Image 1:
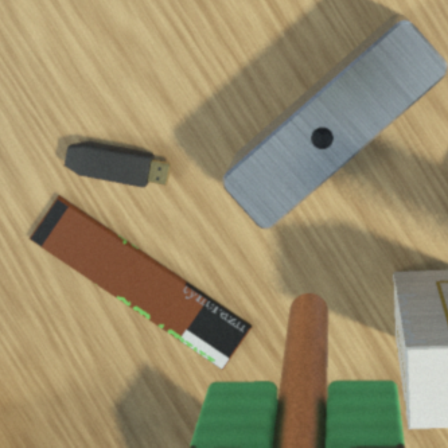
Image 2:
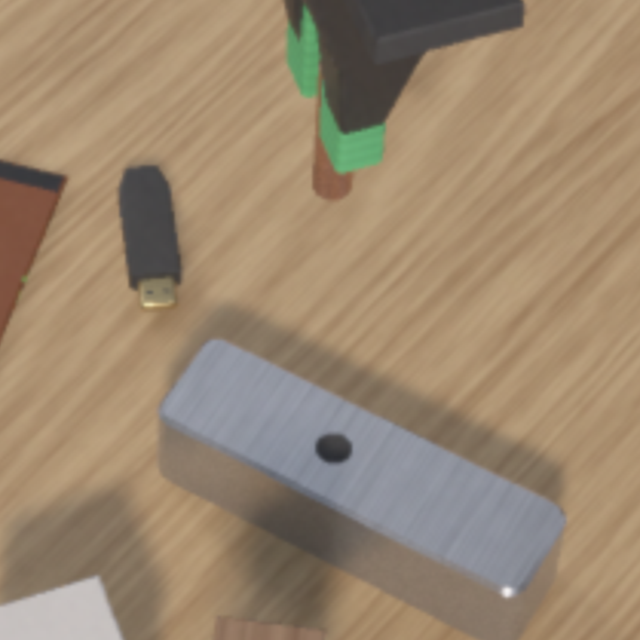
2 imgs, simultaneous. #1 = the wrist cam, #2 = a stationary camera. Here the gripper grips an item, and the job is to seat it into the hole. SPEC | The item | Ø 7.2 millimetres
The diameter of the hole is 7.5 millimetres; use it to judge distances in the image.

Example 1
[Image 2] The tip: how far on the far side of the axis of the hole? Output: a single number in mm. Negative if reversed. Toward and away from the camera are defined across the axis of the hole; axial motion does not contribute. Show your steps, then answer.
Image 2: tip at x=332, y=188, hole at x=333, y=448
Image 1: tip at x=309, y=309, hole at x=322, y=138
Let g be the gap along the axis, d the offset away from image 2's camera, and s the offset to the right in image 2
s ≈ -3.6 mm
In image 2 it looks 46.0 mm out along the axis: 0.54 g + 0.84 d = 46.0
In image 1 it looks 1.0 mm across the axis (right is positive): -0.96 d + 0.28 s = 1.0
Solving: g = 88.4 mm, d = -2.1 mm
Final answer: -2.1
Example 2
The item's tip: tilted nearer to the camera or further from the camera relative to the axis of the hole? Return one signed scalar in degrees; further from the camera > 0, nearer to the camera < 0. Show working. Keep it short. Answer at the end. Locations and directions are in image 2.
If it were straight, the item would be seen about 38° from end-on
It's seen about 37° from end-on
Its rear end leans 38 - 37 = 1° nearer to the camera, so its tip points further from the camera
Final answer: 1
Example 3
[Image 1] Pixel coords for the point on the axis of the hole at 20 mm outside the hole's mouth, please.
x=320, y=159
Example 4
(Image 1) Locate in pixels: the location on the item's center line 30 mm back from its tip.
x=299, y=444
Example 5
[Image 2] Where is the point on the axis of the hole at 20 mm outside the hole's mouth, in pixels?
x=337, y=392
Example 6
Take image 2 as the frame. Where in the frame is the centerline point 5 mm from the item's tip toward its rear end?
x=333, y=171
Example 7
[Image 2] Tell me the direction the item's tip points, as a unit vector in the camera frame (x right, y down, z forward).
[0.00, 0.62, 0.78]
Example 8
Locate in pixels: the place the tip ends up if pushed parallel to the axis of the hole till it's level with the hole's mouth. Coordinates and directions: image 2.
x=315, y=455
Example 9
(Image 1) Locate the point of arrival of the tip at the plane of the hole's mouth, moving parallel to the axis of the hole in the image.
x=323, y=150
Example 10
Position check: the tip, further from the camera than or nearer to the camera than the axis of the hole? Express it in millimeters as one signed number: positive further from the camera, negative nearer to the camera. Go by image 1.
4.0
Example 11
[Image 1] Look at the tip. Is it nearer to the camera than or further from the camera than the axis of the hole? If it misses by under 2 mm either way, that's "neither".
further
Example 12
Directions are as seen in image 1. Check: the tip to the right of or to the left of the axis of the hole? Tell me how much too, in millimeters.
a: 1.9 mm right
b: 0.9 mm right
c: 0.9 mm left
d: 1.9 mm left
b
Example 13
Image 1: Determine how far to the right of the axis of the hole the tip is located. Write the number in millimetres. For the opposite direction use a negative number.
0.9
